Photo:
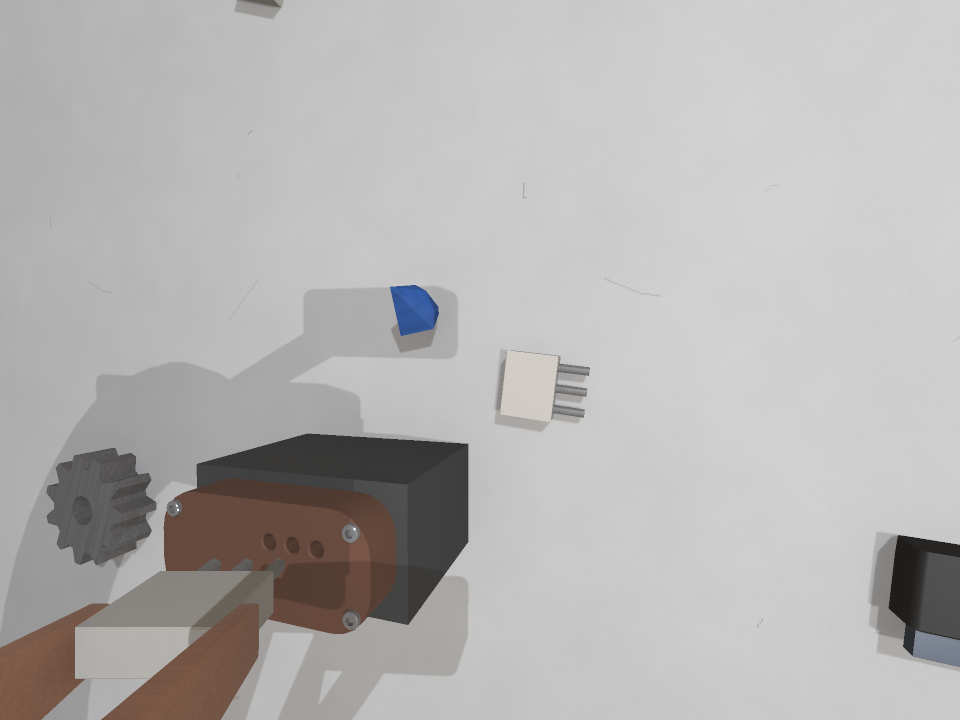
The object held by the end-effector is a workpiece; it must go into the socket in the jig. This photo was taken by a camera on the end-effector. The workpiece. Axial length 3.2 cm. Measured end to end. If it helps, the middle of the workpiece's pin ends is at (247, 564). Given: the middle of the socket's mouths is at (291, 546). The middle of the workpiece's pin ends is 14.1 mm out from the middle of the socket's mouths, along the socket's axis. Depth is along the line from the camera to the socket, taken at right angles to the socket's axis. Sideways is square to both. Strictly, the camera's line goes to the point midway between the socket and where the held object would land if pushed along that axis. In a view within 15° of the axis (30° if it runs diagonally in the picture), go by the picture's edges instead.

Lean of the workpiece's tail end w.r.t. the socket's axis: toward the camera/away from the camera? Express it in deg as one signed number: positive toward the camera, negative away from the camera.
+15

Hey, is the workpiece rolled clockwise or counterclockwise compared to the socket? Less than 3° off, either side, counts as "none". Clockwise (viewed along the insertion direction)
none

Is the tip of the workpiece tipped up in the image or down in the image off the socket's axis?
up

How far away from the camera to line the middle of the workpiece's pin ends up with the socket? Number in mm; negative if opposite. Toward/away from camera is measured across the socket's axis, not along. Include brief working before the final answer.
Tip at (247, 564), socket at (291, 546)
Gap along the axis ≈ 14.1 mm
Pushed straight in, it lands at (288, 540)
Its miss has a component of 0.4 px away from the camera
Scale that way ≈ 2.88 px/mm
Offset = 0.4 / 2.88 = 0.1 mm
Answer: -0.1

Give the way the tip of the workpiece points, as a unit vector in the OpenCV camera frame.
[0.00, 0.00, 1.00]
